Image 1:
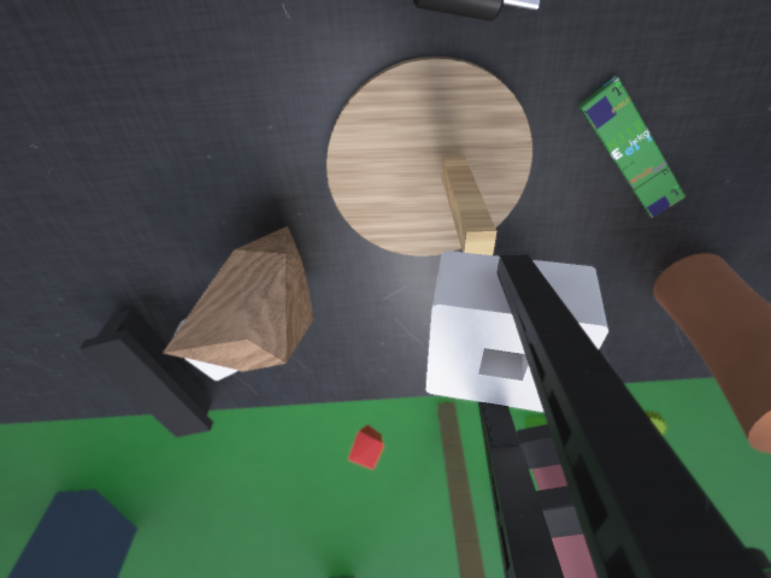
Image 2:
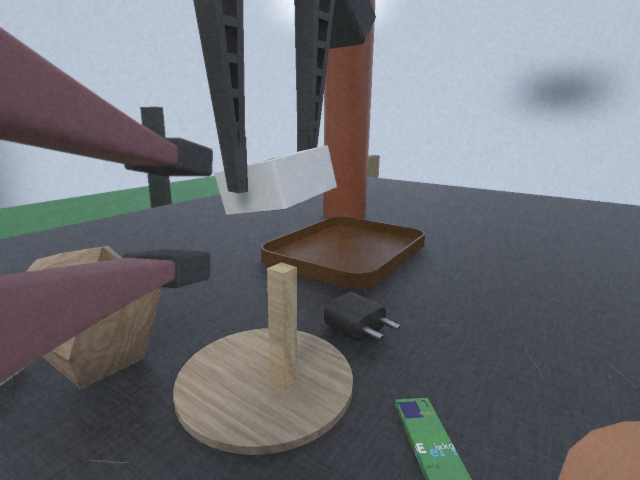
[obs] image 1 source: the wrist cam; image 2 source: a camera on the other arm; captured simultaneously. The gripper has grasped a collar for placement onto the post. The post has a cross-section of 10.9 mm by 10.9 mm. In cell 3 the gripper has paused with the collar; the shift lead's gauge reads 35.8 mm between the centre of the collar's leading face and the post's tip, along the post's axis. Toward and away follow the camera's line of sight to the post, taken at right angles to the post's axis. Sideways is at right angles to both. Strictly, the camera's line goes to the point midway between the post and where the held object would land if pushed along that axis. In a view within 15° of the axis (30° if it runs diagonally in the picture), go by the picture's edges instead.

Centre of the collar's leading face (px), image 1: [504, 308]
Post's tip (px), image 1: [480, 244]
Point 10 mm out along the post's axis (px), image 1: [485, 259]
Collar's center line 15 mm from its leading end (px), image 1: [504, 347]
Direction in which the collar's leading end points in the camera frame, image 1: [0.20, -0.70, 0.69]
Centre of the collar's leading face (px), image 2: [282, 200]
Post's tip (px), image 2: [282, 267]
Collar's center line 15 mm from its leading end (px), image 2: [274, 171]
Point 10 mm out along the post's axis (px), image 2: [281, 249]
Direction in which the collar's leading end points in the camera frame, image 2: [0.23, 0.95, 0.22]
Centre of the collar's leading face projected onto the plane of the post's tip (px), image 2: [283, 268]
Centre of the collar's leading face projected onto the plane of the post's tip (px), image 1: [481, 243]
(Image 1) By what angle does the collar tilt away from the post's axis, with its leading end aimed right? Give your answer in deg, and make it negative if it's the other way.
14
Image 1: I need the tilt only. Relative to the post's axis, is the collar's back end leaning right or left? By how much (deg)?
14° left
